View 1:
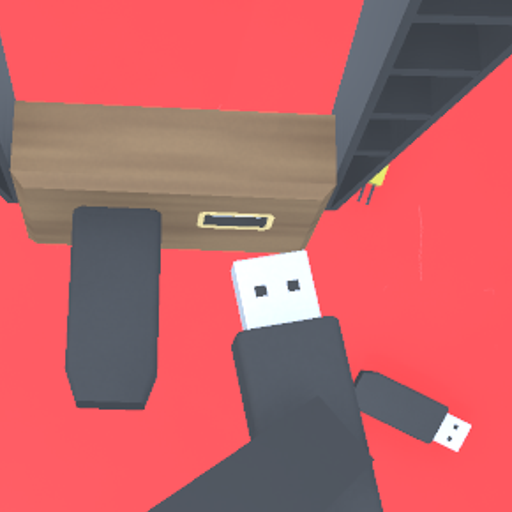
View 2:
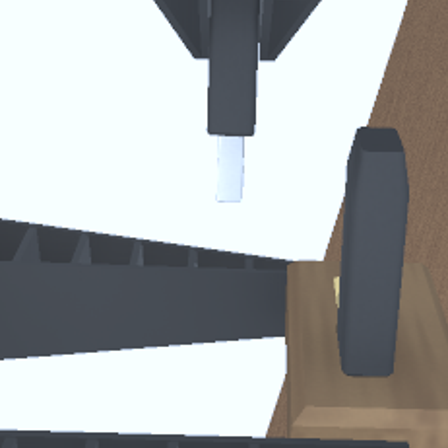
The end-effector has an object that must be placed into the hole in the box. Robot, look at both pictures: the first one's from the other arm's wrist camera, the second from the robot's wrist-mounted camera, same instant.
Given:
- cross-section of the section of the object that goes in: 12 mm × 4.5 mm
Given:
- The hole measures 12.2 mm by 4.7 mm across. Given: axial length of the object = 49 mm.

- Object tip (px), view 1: (267, 260)
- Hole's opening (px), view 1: (235, 221)
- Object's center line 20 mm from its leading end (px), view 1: (293, 377)
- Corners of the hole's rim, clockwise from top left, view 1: (204, 214), (268, 217), (264, 227), (202, 225)
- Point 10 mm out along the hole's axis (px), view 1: (234, 269)
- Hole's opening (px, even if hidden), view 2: (353, 293)
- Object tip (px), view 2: (229, 197)
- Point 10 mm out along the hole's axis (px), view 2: (357, 245)
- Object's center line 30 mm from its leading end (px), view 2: (235, 30)
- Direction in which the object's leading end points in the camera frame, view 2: [-0.03, 0.97, 0.23]
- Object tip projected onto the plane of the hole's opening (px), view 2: (229, 284)
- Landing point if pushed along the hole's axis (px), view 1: (267, 160)
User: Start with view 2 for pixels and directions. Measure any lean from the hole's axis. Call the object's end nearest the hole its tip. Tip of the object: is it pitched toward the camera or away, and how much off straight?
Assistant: Toward, 12°
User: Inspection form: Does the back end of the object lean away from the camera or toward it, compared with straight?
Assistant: The back end leans 12° away from the camera.
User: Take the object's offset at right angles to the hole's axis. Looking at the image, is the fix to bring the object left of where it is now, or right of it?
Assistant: The fix is to bring it right.
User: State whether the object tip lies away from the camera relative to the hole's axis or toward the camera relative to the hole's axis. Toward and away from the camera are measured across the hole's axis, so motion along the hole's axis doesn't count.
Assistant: Away
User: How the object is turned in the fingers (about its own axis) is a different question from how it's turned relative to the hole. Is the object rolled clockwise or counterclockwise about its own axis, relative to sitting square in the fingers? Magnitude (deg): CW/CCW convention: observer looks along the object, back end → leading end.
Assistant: Clockwise, 2°
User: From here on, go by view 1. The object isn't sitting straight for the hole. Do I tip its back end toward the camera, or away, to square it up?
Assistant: Toward
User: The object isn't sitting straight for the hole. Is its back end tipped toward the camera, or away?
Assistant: Away
